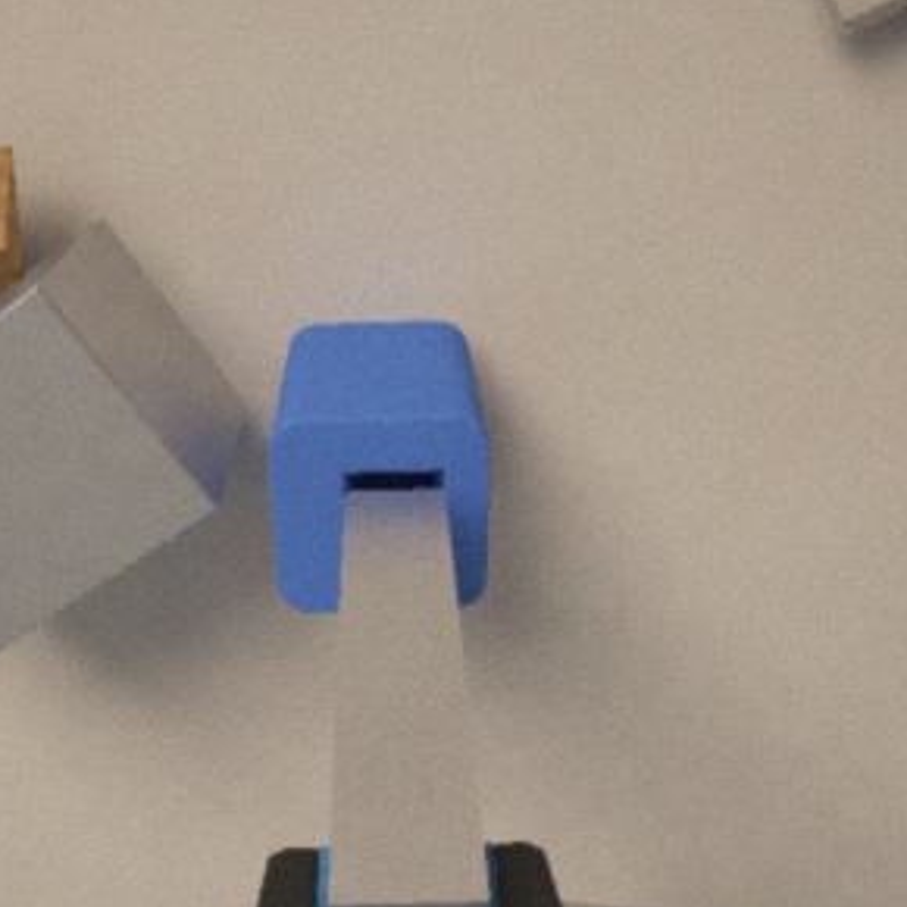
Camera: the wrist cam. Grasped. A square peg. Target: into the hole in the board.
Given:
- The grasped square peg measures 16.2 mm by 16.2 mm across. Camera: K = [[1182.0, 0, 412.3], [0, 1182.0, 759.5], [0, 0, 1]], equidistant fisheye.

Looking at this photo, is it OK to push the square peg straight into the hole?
Yes. It's lined up and straight, so push it straight in.
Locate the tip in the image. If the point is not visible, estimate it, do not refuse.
x=395, y=534
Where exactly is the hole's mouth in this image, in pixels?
x=395, y=516
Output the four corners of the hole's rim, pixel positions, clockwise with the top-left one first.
x=345, y=474, x=443, y=472, x=443, y=557, x=349, y=559
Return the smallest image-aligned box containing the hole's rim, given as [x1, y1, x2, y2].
[345, 472, 443, 559]
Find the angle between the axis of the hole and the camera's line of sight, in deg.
27
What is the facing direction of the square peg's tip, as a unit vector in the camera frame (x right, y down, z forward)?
[-0.03, -0.63, 0.77]
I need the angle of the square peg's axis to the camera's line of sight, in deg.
28
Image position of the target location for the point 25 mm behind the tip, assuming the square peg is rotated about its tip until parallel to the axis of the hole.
x=398, y=613
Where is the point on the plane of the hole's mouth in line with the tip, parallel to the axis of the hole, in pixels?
x=395, y=517
